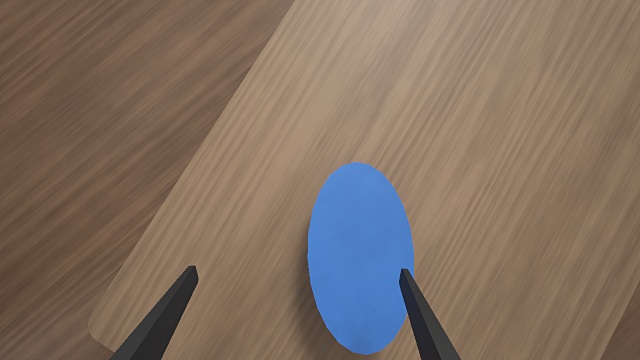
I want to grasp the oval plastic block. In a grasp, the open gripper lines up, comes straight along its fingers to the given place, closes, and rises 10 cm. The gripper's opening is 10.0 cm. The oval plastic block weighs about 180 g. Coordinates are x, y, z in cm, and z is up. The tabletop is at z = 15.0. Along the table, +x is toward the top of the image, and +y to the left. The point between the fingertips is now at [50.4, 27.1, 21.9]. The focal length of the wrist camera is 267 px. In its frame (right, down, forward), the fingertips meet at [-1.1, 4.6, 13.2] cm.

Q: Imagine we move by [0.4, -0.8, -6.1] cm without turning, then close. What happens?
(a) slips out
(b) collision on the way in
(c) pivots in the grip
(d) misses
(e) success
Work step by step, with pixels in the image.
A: Open fingertips: [247, 243] and [385, 245]
Their height above the table: 0.8 cm
Way in: a finger hits the oval plastic block at [394, 279].
Answer: b

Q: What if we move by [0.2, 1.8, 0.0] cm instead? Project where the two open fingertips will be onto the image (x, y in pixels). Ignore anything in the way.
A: [161, 268] and [364, 270]

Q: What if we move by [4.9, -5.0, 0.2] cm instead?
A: [298, 172] and [498, 174]
